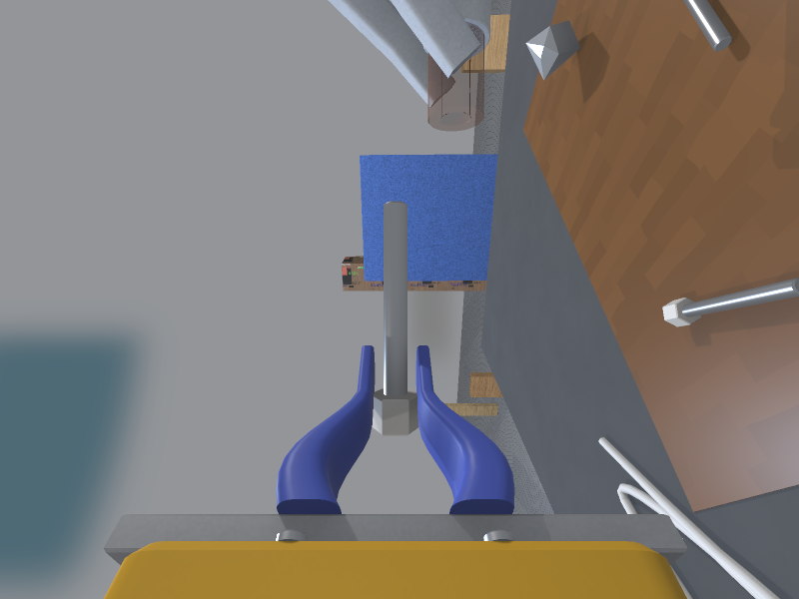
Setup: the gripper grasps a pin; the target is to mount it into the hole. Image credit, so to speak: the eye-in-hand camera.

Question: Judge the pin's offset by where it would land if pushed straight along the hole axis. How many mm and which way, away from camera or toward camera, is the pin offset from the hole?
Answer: 1.1 mm away from the camera.
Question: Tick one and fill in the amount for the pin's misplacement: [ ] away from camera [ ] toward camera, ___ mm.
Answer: Away from camera, 1.1 mm
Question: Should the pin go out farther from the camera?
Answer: No
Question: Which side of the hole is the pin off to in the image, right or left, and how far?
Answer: Left, 16.9 mm
